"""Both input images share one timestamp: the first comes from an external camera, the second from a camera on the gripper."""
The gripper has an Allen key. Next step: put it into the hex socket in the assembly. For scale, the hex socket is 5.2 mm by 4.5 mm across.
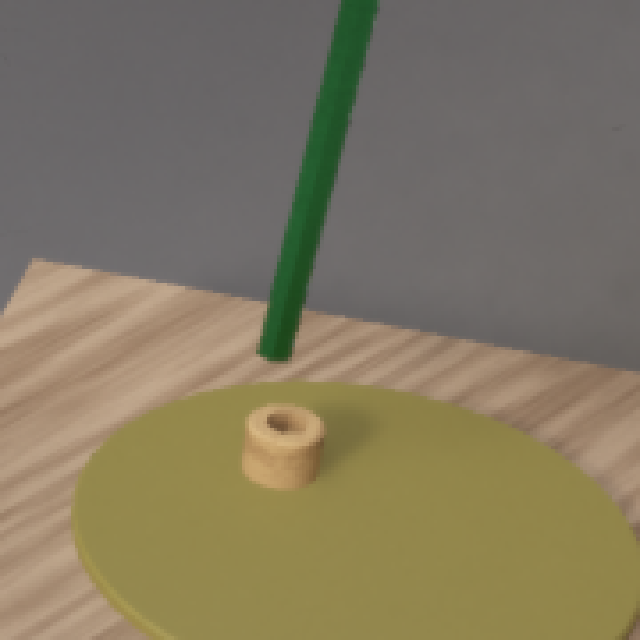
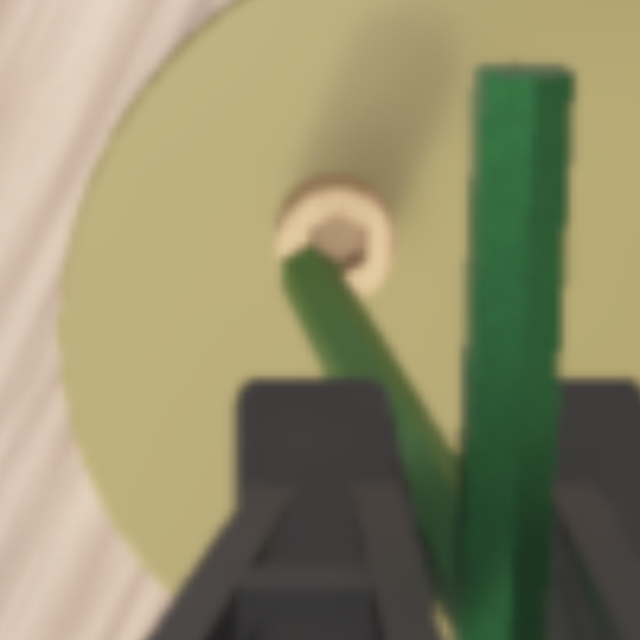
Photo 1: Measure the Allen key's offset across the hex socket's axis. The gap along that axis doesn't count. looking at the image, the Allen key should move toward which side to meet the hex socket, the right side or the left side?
the right side
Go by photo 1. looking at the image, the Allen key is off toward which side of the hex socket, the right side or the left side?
the left side
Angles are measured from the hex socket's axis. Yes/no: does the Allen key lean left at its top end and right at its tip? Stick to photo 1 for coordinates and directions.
no
